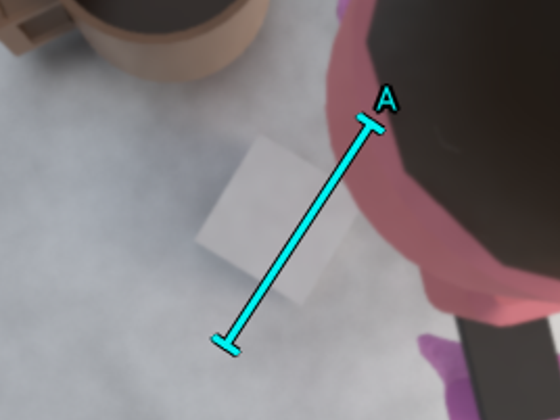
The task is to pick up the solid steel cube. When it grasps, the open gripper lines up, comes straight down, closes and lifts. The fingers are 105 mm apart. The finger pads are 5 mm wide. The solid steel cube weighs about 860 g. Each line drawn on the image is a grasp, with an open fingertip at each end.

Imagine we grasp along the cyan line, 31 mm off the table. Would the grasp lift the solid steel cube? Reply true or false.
true
